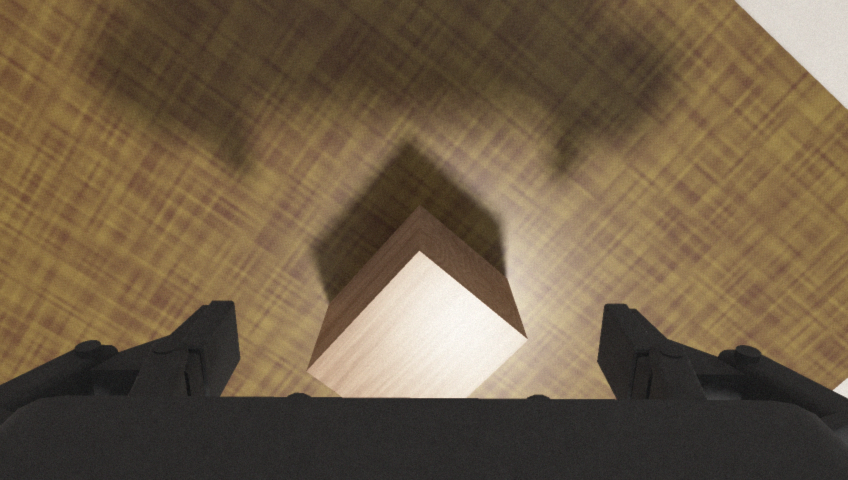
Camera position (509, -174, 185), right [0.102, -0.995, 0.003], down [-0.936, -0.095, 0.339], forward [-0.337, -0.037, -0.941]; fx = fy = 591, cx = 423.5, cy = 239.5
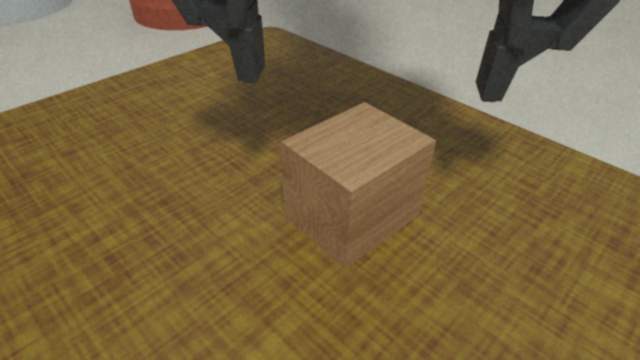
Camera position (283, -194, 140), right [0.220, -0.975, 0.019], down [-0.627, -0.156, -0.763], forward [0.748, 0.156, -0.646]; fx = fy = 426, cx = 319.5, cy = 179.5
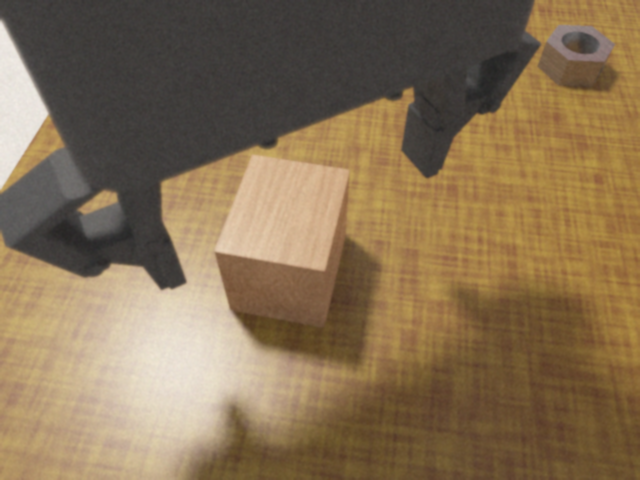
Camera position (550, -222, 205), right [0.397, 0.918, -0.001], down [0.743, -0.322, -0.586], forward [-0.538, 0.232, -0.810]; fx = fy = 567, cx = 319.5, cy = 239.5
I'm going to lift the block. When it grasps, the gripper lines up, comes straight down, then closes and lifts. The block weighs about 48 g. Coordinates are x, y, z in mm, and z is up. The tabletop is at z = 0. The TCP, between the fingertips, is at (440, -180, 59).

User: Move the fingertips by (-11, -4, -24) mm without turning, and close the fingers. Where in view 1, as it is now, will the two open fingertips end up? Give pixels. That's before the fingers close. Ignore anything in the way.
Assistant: (276, 323) and (581, 326)

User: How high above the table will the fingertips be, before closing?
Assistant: 35 mm

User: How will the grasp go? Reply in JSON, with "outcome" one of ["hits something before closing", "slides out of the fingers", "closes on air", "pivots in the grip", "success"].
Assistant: {"outcome": "success"}
